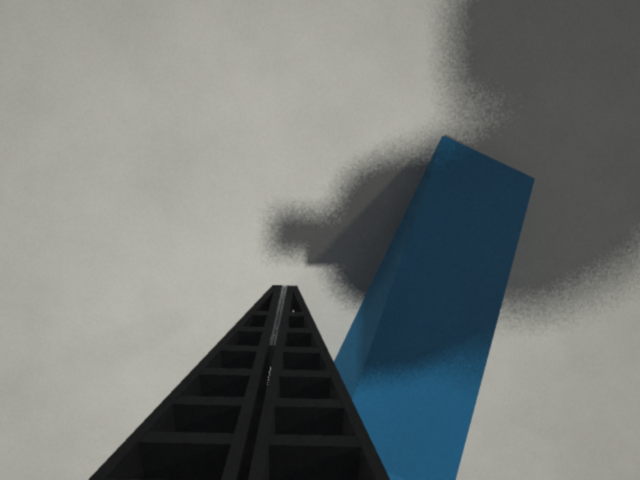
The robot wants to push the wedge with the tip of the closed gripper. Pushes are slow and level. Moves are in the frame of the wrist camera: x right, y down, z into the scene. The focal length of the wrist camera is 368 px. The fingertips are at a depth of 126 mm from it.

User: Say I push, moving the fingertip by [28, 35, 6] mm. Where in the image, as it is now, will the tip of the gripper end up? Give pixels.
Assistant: [364, 388]

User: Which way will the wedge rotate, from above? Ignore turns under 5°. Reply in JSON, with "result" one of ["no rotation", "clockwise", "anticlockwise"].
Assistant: {"result": "anticlockwise"}

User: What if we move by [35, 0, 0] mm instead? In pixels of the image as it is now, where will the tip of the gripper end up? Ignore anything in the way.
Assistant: [386, 293]

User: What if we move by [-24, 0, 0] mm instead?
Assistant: [215, 293]
